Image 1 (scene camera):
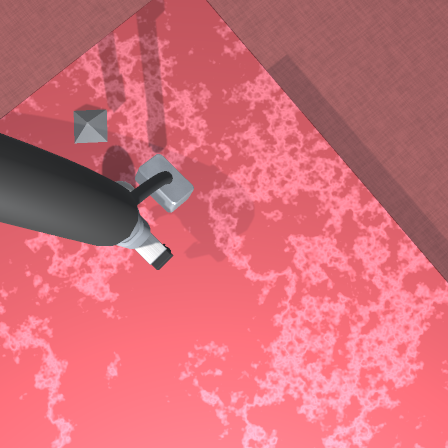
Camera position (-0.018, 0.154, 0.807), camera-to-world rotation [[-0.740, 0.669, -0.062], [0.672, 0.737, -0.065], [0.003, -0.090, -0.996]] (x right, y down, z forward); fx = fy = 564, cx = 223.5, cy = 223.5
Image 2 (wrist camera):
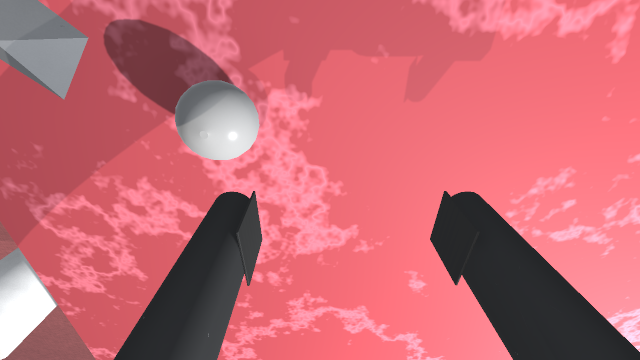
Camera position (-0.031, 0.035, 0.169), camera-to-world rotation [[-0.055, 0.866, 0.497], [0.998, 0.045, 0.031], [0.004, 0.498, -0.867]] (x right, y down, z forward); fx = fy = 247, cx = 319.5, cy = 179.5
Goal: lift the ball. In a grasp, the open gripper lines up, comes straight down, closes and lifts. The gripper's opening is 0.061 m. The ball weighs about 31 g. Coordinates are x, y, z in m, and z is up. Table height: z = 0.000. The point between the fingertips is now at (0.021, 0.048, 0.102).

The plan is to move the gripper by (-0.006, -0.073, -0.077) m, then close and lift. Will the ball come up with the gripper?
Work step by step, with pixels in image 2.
Open fingertips: (161, 121) and (264, 121)
Their height above the table: 0.024 m
Way in: clear.
The fingers overlap it by 0.022 m from their tips.
Width at the pads: 0.045 m
Once gripped, the pads press on it about 10° from head-on.
Weight: about 31 g
Center of mass: (219, 121), 0.001 m horizontally from the middle of where it's gripped
The pads can hold that.
Answer: Yes.

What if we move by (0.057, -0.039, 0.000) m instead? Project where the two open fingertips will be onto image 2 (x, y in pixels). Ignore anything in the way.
(181, 312) and (316, 311)

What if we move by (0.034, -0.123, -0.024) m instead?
(17, 231) and (145, 231)

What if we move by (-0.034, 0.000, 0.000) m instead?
(250, 117) and (472, 117)

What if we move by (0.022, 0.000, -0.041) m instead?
(278, 201) and (392, 201)

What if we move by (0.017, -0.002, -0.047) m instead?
(276, 187) and (388, 187)

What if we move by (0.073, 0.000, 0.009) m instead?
(265, 355) and (398, 354)

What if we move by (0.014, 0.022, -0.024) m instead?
(320, 209) and (453, 209)

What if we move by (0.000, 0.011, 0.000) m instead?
(290, 217) and (467, 217)
